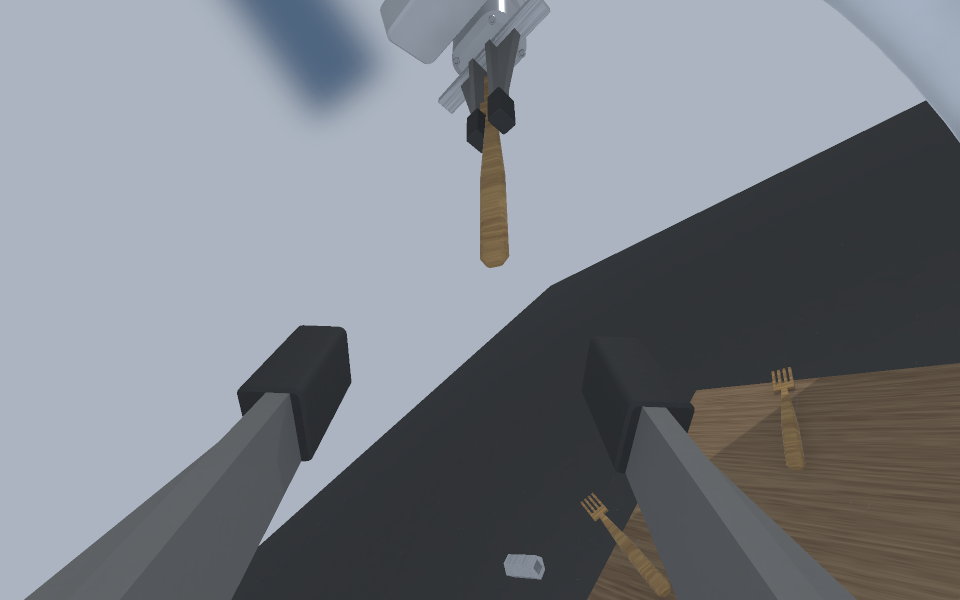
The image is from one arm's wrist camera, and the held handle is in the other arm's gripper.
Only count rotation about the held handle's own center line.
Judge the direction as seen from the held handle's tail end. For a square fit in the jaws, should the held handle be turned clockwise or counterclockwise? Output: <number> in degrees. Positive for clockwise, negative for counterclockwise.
+27
